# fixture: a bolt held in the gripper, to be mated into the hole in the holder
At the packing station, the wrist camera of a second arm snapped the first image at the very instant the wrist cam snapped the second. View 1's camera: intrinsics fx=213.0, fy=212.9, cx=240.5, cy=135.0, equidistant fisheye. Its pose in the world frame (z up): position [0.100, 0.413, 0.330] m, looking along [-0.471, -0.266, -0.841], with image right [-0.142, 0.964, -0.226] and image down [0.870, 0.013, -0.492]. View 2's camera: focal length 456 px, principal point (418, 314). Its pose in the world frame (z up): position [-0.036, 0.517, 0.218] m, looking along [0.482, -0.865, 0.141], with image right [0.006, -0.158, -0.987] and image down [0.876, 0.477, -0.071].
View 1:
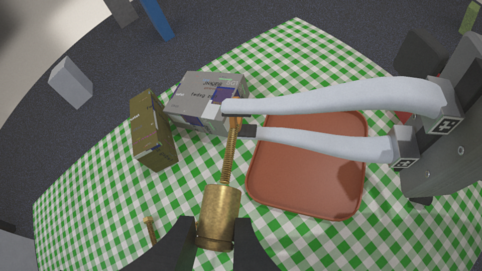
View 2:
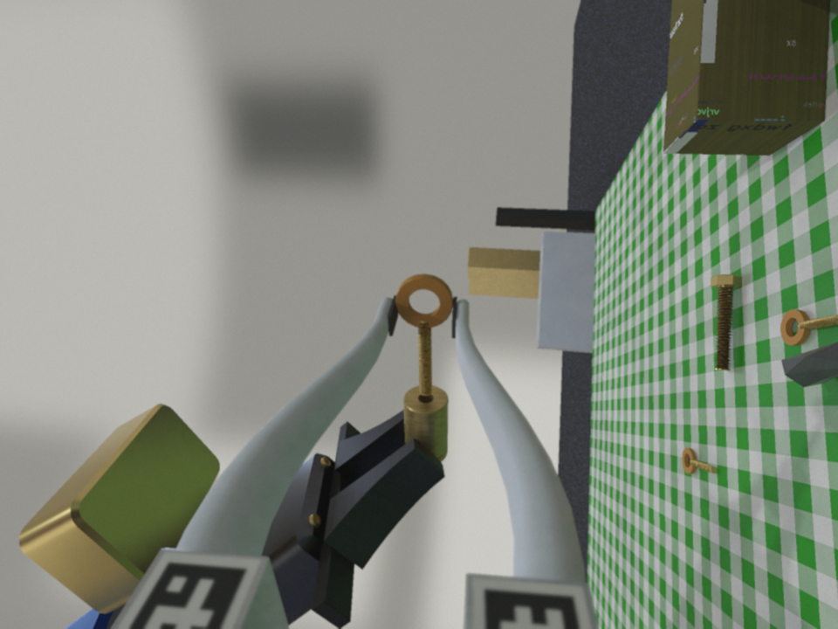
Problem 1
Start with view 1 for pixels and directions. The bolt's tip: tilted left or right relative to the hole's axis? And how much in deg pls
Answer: 0°

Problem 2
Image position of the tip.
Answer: (224, 183)

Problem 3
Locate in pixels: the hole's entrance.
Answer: (223, 189)

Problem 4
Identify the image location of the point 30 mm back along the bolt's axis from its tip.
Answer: (234, 128)

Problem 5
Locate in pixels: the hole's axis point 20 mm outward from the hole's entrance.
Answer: (230, 150)

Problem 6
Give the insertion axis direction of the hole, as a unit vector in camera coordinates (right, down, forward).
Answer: [-0.14, 0.88, -0.46]

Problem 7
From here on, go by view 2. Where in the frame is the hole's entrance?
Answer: (425, 398)

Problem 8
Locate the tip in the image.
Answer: (425, 391)

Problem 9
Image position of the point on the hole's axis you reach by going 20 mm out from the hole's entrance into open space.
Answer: (425, 354)

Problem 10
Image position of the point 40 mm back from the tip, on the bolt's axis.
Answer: (424, 298)

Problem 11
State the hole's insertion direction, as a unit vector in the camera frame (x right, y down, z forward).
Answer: [0.02, 0.88, 0.48]

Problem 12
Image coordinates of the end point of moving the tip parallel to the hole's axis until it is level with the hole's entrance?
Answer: (425, 398)

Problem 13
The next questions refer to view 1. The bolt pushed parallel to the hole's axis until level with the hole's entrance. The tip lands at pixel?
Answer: (223, 189)
